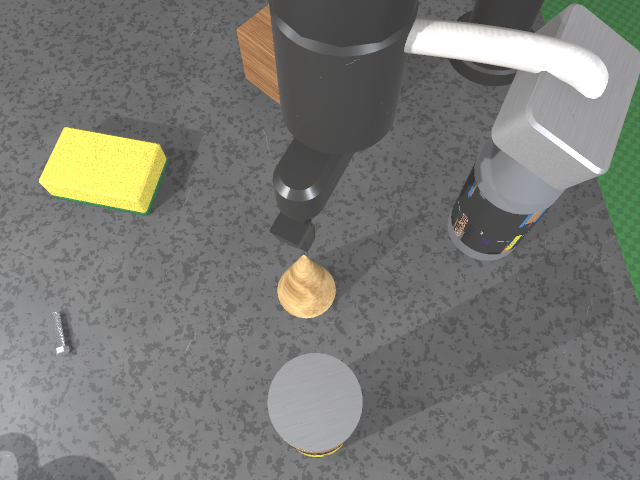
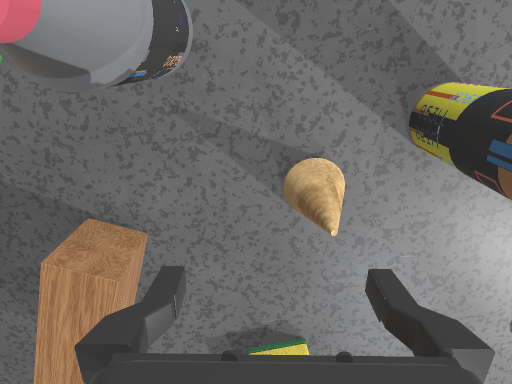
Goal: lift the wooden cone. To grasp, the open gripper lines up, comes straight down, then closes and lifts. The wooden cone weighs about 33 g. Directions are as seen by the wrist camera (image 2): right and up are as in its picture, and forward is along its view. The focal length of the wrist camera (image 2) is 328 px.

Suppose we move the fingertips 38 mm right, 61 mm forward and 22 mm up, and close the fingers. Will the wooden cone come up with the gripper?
Yes

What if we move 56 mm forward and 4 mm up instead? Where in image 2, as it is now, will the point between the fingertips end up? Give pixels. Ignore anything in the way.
[270, 248]

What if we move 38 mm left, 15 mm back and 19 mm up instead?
[185, 242]
